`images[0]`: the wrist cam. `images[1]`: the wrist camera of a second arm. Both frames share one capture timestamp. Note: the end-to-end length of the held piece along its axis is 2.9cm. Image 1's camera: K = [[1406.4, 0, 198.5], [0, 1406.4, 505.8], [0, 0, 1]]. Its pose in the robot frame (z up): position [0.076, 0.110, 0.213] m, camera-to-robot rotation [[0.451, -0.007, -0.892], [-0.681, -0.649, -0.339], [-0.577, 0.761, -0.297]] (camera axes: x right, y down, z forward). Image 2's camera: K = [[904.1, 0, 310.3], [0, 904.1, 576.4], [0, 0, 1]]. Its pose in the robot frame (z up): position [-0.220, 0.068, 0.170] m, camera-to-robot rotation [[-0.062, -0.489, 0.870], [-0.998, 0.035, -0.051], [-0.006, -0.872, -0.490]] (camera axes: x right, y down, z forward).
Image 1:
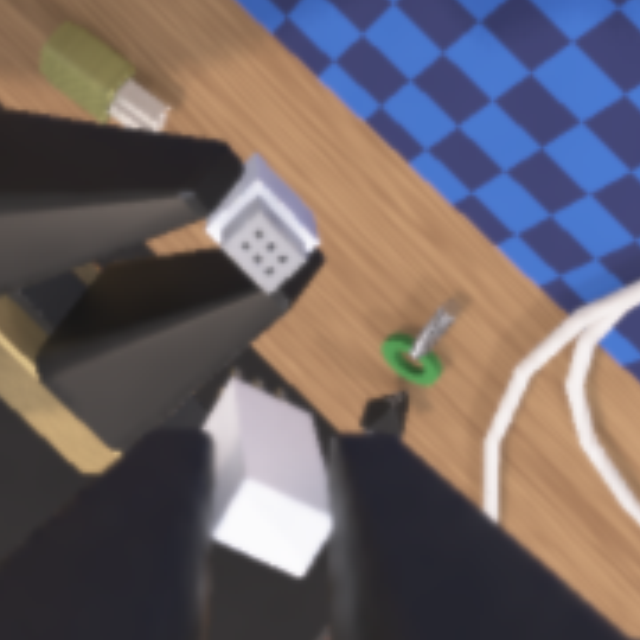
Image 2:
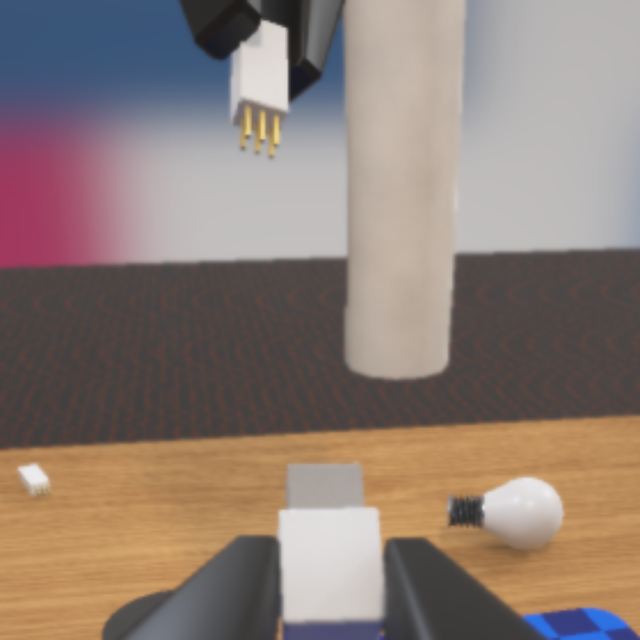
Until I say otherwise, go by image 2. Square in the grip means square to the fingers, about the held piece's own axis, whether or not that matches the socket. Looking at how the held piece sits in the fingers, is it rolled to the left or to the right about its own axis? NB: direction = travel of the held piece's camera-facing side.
left
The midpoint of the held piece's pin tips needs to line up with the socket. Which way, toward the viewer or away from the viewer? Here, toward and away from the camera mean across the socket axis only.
toward
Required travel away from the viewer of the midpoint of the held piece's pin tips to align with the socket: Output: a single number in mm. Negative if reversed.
-2
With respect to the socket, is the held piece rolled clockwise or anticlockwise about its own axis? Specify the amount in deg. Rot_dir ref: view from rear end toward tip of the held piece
anticlockwise, 18°
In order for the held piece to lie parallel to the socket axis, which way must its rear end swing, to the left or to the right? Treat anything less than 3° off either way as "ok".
ok
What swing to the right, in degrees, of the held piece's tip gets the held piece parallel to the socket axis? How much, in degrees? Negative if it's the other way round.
+1
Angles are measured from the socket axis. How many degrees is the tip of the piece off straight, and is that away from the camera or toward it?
2°, toward the camera
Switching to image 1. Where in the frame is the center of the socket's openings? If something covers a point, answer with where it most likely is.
x=264, y=252
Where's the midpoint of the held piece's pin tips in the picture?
x=251, y=392
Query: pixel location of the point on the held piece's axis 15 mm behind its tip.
x=262, y=457
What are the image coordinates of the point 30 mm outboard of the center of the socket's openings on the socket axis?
x=271, y=328
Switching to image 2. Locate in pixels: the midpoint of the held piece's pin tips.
x=259, y=146
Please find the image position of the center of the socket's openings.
x=322, y=475
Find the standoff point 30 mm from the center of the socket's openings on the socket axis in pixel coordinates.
x=311, y=305
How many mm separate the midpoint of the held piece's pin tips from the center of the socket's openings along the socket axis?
65 mm
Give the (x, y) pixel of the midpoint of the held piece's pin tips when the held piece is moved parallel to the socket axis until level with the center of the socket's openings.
x=273, y=483
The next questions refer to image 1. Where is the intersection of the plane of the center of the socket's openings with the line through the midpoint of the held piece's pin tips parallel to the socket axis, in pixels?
x=241, y=208
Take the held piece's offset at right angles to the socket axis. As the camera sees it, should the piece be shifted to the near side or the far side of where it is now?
the far side
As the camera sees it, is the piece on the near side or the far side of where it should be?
the near side
